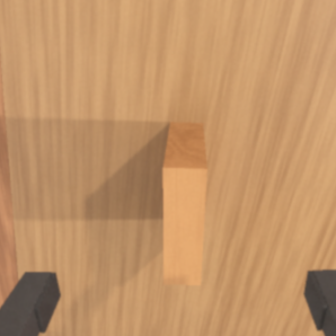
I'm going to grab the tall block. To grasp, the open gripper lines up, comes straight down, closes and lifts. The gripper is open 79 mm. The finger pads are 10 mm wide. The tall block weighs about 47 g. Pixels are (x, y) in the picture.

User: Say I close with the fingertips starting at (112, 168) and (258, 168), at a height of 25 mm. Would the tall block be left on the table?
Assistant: No
